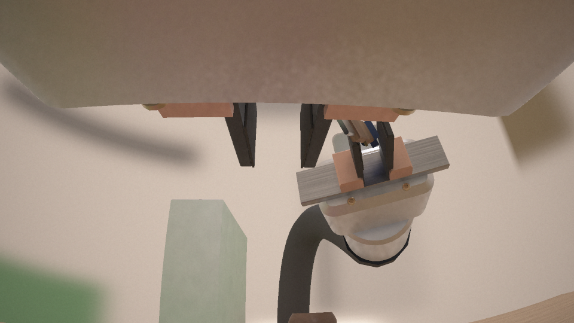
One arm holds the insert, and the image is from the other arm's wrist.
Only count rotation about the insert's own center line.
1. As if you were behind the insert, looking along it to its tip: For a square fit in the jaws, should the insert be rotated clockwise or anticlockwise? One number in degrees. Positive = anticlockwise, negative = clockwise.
15

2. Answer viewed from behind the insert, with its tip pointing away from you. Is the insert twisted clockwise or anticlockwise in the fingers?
clockwise

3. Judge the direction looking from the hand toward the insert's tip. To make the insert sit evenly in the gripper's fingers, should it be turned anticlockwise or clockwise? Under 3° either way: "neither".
anticlockwise
